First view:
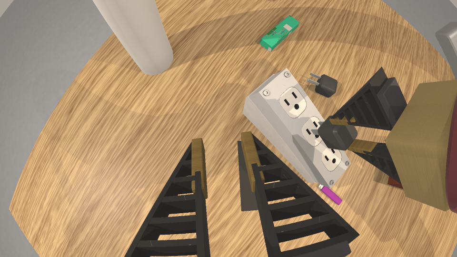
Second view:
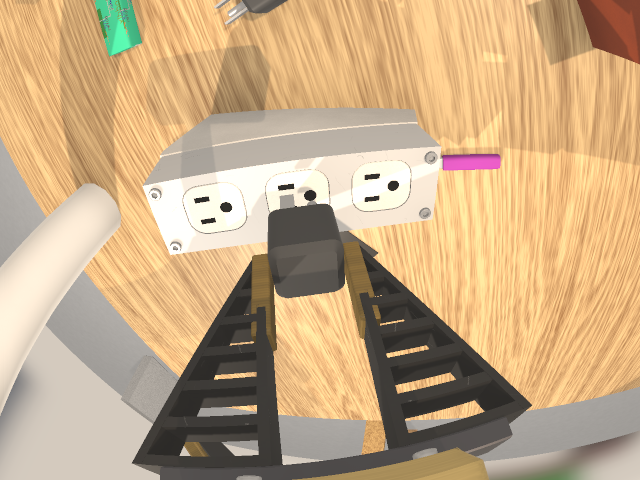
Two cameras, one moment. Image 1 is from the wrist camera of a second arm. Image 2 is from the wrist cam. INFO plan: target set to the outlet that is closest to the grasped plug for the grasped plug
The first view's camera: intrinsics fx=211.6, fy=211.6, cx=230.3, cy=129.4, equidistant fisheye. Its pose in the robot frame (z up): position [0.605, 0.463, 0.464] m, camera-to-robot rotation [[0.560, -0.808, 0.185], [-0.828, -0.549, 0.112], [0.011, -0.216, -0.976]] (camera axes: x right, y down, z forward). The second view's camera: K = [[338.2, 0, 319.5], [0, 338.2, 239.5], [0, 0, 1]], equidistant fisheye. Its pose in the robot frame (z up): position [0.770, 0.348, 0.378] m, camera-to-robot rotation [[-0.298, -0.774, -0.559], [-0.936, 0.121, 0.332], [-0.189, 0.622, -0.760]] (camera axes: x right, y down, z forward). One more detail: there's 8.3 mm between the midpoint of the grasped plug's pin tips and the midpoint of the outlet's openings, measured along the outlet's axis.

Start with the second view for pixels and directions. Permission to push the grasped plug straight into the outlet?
Yes. It's lined up and straight, so slide it straight in.
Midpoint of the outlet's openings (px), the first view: [314, 131]
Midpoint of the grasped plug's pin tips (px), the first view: [318, 131]
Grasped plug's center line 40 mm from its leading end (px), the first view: [342, 132]
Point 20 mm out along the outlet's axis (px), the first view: [325, 131]
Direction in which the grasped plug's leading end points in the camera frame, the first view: [-0.22, -0.01, 0.98]
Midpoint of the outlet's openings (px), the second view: [298, 197]
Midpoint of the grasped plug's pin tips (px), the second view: [299, 206]
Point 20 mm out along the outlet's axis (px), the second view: [301, 220]
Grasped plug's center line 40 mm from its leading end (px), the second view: [307, 263]
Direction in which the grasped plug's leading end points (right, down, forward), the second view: [-0.12, -0.61, 0.78]
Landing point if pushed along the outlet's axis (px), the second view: [298, 197]
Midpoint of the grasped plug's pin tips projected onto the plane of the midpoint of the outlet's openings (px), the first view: [314, 131]
